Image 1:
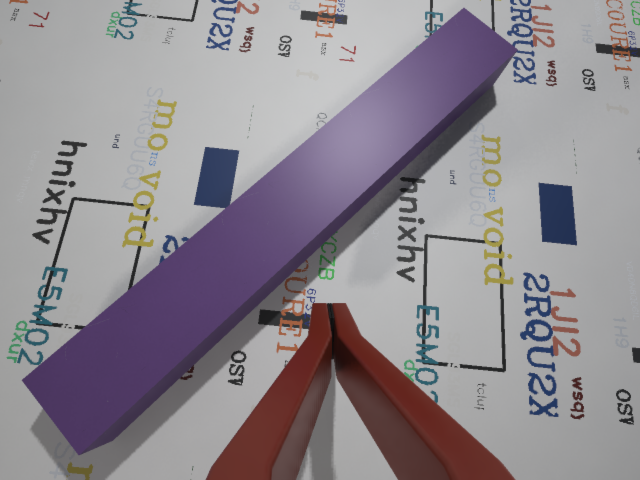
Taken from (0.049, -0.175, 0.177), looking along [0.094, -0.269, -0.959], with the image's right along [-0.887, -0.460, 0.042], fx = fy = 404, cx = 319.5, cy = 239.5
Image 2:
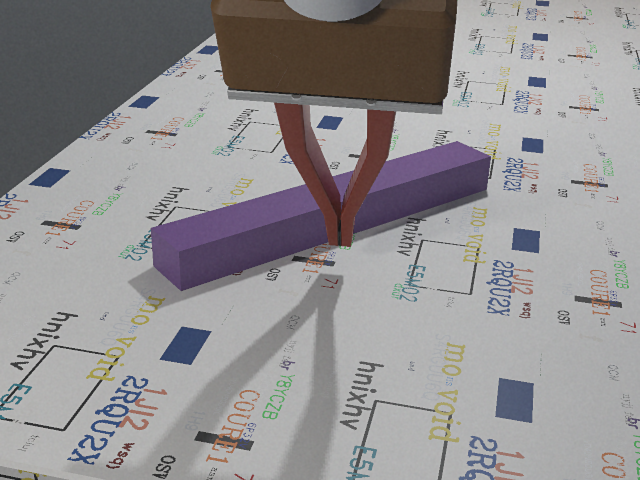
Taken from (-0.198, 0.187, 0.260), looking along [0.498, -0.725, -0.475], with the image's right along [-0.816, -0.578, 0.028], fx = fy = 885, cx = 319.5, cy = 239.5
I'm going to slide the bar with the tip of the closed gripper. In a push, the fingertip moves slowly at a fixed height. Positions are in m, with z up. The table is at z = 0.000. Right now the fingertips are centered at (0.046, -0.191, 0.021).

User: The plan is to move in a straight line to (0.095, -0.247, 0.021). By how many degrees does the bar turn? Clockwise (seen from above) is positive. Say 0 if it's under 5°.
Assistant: 13
